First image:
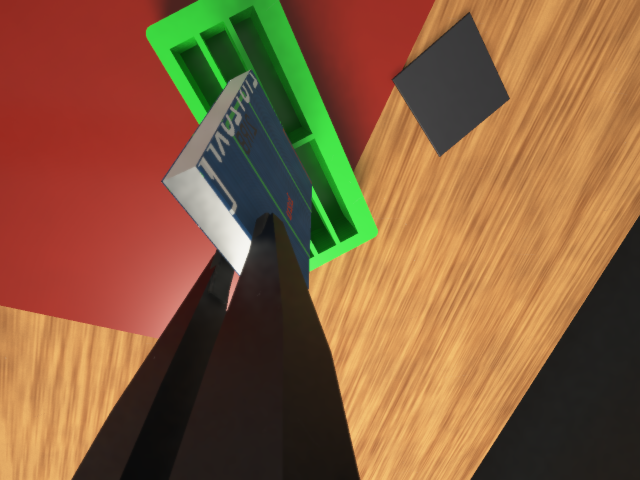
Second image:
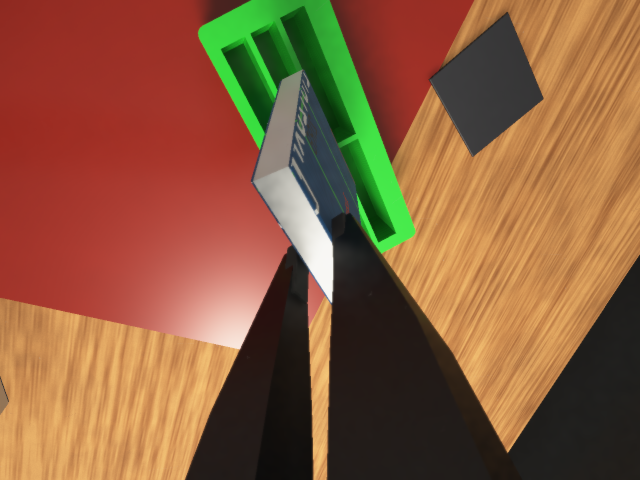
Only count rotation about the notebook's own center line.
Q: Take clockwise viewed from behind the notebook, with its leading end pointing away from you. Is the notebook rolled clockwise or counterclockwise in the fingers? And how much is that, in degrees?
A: 14° clockwise

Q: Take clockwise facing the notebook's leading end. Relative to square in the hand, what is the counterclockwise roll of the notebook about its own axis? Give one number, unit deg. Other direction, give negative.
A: 14
